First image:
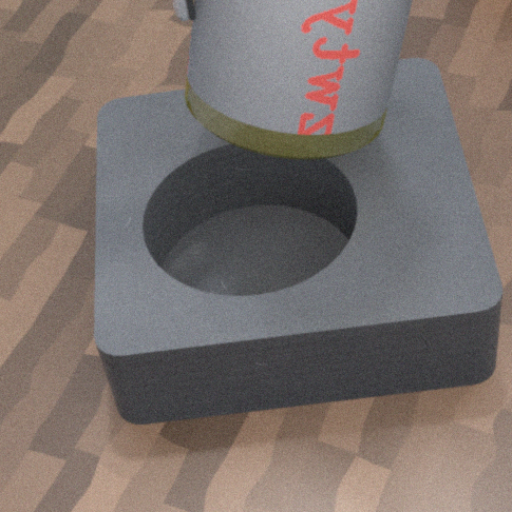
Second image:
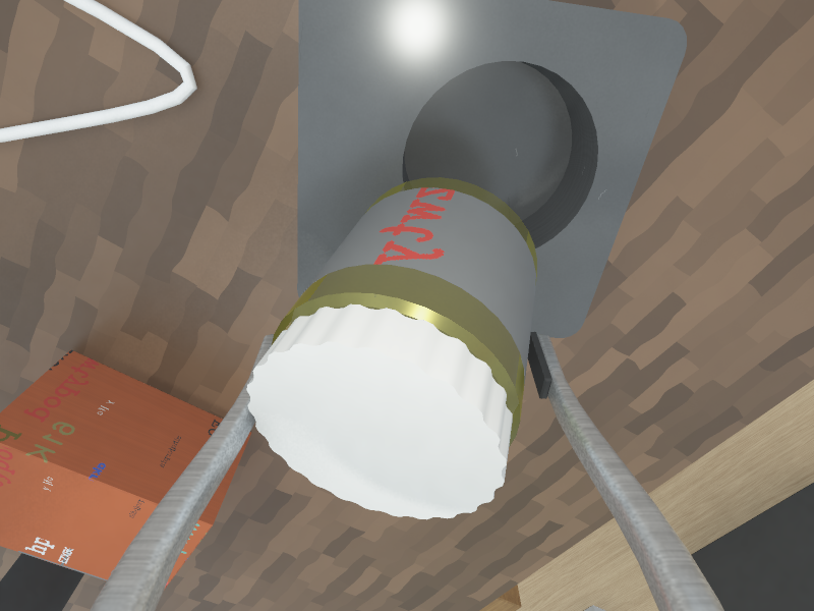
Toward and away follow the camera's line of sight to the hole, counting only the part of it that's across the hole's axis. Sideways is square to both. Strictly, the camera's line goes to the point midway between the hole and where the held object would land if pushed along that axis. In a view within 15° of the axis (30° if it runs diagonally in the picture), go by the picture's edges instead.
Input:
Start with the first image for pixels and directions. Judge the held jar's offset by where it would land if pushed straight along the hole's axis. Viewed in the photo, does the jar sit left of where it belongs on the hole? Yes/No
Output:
No
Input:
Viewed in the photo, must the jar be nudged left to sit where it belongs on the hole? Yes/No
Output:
Yes
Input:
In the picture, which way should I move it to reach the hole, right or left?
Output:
left
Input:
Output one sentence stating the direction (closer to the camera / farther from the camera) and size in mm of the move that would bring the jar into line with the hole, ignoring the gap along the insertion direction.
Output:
Move it 31.3 mm closer to the camera.
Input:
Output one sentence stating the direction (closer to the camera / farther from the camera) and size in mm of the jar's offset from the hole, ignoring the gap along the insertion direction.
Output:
The jar is 31.3 mm farther from the camera.
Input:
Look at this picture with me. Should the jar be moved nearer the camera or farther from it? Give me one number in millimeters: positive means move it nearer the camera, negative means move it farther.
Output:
+31.3 mm
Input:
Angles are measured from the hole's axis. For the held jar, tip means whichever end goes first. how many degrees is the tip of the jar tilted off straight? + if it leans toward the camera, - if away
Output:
+10°
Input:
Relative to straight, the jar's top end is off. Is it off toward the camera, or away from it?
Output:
away
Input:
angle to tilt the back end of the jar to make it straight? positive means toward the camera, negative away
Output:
+10°
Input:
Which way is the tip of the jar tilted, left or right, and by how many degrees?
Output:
Left, 14 degrees
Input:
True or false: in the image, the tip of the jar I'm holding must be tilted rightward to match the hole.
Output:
True
